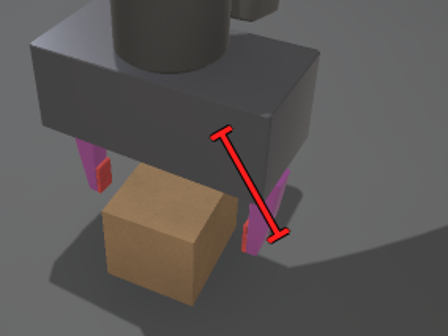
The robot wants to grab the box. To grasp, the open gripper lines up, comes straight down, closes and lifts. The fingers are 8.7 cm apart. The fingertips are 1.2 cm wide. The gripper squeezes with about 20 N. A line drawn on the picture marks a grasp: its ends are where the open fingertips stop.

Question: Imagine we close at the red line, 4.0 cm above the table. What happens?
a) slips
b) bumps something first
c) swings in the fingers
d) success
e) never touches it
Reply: a
